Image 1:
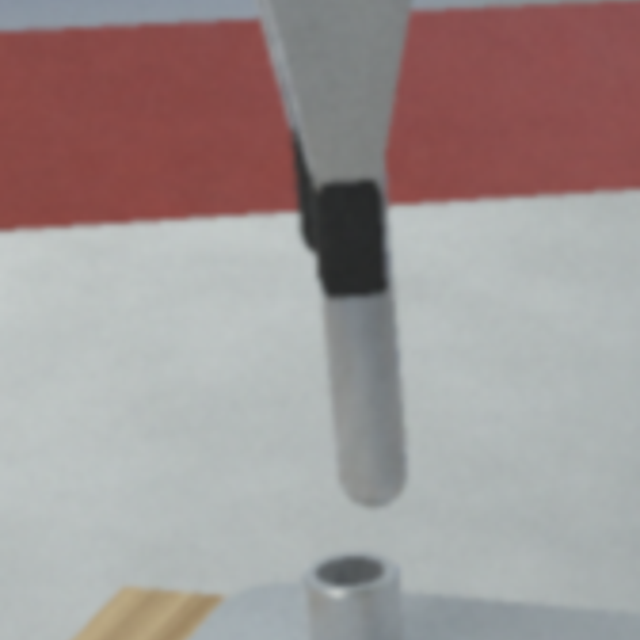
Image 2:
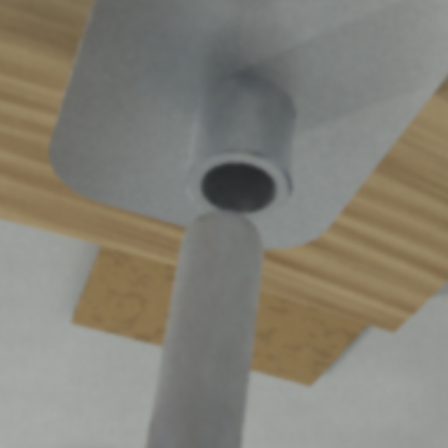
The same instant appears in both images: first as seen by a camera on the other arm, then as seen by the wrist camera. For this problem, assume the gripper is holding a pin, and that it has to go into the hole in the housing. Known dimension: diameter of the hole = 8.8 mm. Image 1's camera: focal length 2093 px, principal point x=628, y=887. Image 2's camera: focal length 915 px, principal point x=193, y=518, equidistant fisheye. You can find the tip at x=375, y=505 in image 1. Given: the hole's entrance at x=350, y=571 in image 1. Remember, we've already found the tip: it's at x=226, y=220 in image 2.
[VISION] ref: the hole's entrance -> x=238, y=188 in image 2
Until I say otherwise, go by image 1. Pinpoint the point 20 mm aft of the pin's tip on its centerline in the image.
x=361, y=344

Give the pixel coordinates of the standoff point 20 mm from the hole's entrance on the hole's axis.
x=337, y=417

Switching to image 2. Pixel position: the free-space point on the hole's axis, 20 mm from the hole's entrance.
x=224, y=331

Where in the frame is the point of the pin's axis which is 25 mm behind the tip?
x=196, y=427

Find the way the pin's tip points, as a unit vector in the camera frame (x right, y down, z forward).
[0.13, -0.92, 0.37]

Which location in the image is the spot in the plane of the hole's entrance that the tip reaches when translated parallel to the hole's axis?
x=232, y=165

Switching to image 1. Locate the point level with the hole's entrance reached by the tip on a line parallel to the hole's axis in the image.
x=380, y=566

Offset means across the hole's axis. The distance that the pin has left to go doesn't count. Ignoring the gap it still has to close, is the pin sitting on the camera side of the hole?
No

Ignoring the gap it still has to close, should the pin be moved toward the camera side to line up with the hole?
Yes

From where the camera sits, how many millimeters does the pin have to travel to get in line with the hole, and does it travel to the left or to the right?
3.7 mm, to the left

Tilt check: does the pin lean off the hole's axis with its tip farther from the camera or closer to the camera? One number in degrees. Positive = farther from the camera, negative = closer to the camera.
-2

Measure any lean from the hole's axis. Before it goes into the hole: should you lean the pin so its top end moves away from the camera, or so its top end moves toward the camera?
toward

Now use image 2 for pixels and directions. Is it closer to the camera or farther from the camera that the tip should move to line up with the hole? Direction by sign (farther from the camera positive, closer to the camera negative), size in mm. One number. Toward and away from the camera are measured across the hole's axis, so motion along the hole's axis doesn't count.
3.7

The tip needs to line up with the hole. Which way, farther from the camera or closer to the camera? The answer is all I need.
farther

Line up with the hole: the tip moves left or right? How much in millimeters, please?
right, 1.0 mm

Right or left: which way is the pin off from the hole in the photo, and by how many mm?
Left, 1.0 mm
